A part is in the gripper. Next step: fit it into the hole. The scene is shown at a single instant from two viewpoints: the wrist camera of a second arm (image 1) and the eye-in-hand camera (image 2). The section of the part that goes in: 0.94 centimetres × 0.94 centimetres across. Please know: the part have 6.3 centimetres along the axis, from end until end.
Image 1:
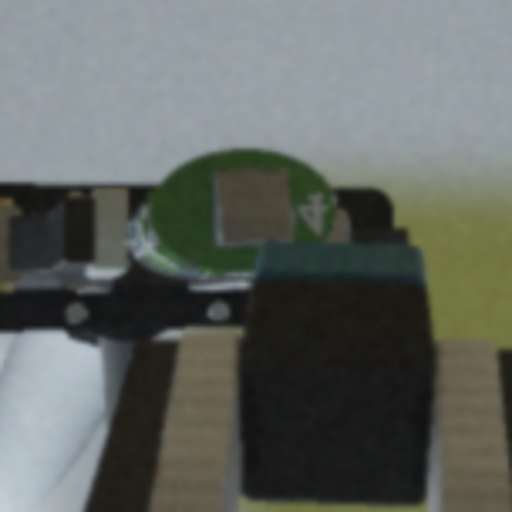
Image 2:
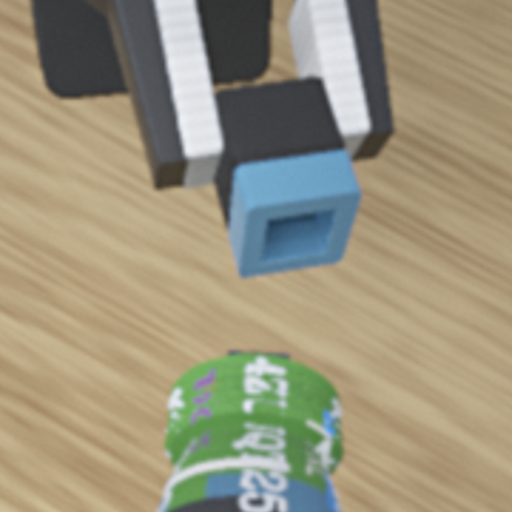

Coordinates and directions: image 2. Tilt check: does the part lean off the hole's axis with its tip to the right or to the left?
right

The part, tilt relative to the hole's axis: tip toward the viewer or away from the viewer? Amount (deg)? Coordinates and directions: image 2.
away, 31°

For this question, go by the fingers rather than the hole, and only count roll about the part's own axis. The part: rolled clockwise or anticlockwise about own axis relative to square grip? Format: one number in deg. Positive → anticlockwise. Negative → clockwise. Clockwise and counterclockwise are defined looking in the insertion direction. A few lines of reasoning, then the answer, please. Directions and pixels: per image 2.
Across its tip, its midline runs from (227, 374) to (285, 378)
Square in the fingers, that would run from (227, 376) to (285, 377)
So it's rolled about 3° clockwise
=> -3

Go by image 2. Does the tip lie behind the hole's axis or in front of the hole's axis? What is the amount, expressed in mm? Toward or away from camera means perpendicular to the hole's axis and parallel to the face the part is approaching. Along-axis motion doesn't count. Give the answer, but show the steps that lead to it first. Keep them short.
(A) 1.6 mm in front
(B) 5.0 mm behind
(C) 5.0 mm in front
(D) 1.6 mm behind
Image 2: tip at (256, 376), hole at (297, 237)
Image 1: tip at (255, 205), hole at (339, 316)
Let g be the gap along the axis, d the offset away from image 2's camera, and s the offset to the right in image 2
s ≈ -12.0 mm
In image 2 it looks 17.4 mm out along the axis: 0.83 g + 0.55 d + 0.03 s = 17.4
In image 1 it looks 13.5 mm out along the axis: 0.46 g + 0.86 d - 0.23 s = 13.5
Solving: g = 20.3 mm, d = 1.6 mm
=> D

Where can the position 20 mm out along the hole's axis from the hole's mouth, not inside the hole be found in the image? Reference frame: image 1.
(342, 243)

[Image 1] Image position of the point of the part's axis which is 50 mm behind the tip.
(197, 234)

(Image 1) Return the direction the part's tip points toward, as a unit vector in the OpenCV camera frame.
[0.26, -0.05, -0.97]

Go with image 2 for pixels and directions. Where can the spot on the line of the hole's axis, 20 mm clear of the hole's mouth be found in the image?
(330, 347)

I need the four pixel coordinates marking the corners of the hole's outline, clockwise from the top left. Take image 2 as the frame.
(268, 220), (336, 209), (325, 253), (261, 263)

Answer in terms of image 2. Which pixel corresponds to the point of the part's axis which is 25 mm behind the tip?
(252, 482)

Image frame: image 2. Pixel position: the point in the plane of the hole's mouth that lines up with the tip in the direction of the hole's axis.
(226, 266)

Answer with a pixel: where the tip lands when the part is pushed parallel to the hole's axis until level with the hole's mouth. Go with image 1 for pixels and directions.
(239, 273)
